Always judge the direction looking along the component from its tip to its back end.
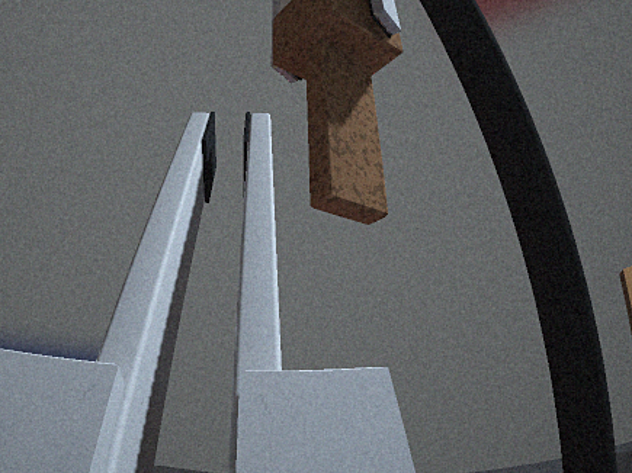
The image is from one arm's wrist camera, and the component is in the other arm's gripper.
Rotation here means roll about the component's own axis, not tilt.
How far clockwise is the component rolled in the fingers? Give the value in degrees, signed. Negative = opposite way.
-16

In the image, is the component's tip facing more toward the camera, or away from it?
Toward

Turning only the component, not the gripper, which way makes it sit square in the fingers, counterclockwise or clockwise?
Clockwise
